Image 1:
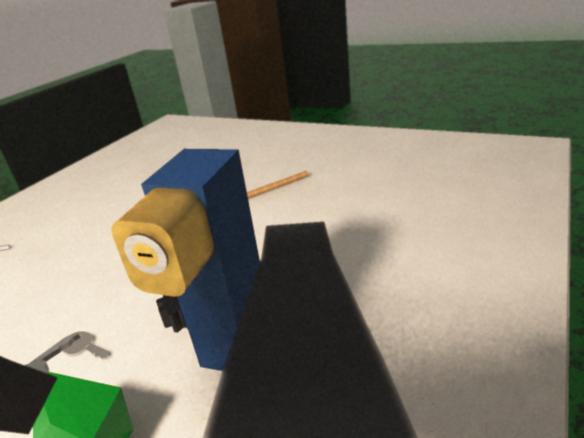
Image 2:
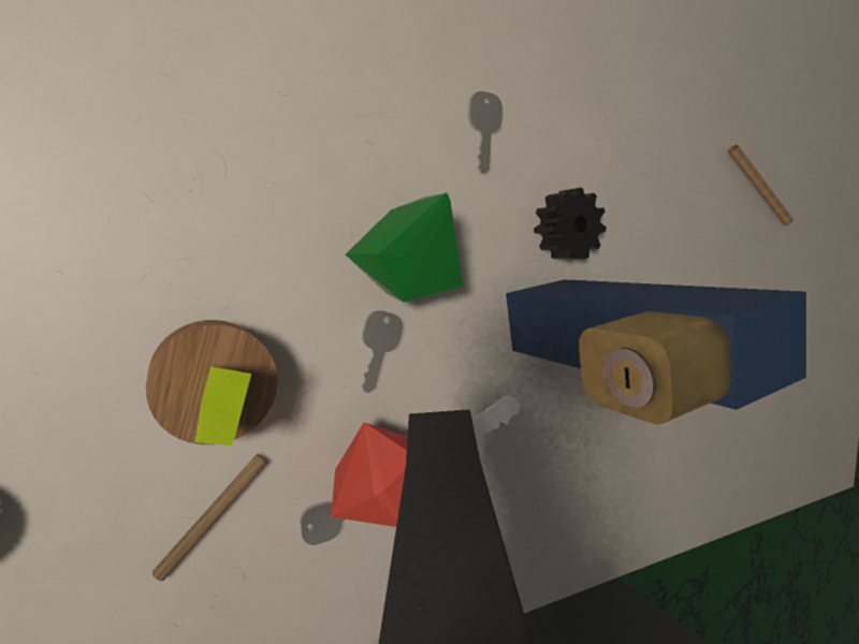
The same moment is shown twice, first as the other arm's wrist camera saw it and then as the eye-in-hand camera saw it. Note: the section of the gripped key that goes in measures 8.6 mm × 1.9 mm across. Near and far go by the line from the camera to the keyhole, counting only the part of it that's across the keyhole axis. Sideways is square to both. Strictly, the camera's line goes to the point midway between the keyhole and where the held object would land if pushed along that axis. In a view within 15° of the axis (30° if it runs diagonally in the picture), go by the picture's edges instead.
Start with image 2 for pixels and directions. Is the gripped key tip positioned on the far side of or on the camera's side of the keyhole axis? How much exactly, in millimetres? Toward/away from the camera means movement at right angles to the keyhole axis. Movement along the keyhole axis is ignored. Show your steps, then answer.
Image 2: tip at (517, 402), keyhole at (627, 378)
Image 1: tip at (78, 333), keyhole at (145, 255)
Let g be the gap along the axis, d the offset away from image 2's camera, and s the offset downward in image 2
s ≈ -5.1 mm
In image 2 it looks 38.2 mm out along the axis: 0.72 g + 0.69 d + 0.01 s = 38.2
In image 1 it looks 2.2 mm across the axis (right is positive): 0.96 d + 0.27 s = 2.2
Solving: g = 49.6 mm, d = 3.7 mm
Answer: far side, 3.7 mm
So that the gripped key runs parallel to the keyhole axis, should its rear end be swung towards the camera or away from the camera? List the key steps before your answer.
If it were straight, the gripped key would be seen about 58° from end-on
It's seen about 46° from end-on
Its rear end leans 58 - 46 = 12° towards the camera, so its tip points away from the camera
Answer: away
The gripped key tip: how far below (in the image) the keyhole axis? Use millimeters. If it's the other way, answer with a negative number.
-5.1
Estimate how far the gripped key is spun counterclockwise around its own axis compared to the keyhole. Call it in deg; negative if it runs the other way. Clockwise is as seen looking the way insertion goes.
18
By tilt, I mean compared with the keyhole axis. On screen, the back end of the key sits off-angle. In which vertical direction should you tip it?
Up
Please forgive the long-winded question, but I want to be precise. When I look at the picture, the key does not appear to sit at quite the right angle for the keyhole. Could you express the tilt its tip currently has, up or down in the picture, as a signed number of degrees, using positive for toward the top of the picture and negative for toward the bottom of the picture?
+12°
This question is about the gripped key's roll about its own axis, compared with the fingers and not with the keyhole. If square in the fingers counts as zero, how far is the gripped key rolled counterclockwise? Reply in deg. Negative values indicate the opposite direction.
28
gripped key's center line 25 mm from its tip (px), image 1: (33, 367)
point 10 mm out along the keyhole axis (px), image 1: (133, 267)
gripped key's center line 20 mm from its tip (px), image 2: (482, 428)
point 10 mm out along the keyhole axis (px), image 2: (608, 384)
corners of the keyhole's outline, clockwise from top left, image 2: (624, 366), (628, 367), (630, 389), (625, 388)
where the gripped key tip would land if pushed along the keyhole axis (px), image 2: (615, 368)
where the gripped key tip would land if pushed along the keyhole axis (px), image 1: (143, 263)
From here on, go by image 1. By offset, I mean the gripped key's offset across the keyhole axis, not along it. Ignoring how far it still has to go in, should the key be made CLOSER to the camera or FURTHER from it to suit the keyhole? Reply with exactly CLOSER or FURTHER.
CLOSER
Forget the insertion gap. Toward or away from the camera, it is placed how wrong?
Too far away from the camera
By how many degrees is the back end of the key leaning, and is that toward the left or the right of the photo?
9°, toward the left.
